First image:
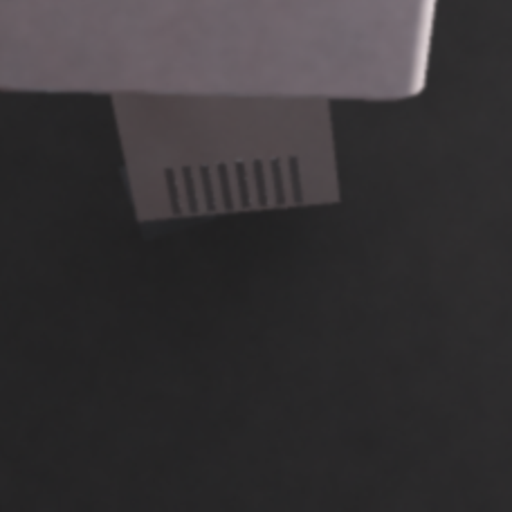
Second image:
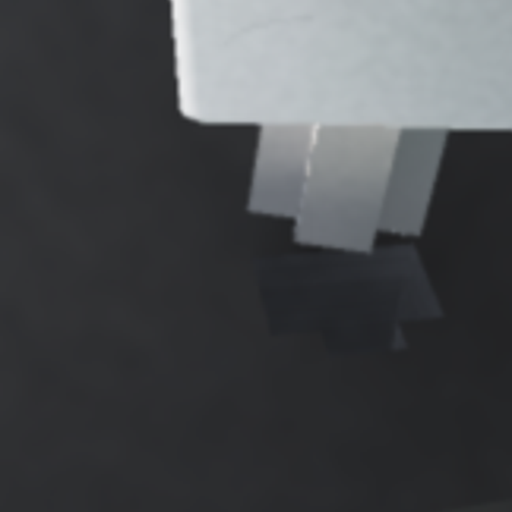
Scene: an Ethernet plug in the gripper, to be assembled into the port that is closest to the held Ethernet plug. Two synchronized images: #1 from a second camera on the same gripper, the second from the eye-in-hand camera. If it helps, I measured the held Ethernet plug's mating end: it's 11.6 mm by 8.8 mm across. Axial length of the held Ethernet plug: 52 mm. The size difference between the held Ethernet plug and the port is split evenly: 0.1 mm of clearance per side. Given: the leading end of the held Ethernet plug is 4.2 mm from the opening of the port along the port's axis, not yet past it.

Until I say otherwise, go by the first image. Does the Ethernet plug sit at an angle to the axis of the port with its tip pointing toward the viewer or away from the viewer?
Toward
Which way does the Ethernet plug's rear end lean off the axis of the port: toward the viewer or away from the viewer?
Away
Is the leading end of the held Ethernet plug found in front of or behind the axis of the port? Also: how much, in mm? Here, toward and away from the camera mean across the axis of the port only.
In front, 5 mm
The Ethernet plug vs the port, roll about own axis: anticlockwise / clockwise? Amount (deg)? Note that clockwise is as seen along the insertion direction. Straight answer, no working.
Clockwise, 17°
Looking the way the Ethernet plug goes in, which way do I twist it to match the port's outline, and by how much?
Counterclockwise, 17°
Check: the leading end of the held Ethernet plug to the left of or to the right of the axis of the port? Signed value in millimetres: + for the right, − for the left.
+1
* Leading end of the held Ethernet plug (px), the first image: (237, 174)
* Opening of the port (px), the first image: (219, 175)
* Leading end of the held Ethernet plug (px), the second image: (336, 192)
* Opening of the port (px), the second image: (346, 287)
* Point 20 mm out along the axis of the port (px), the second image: (398, 43)
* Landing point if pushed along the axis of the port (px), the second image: (327, 237)
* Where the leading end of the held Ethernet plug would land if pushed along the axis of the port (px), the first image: (245, 225)
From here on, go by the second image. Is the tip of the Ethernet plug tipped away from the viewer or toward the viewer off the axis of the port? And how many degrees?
Away, 2°
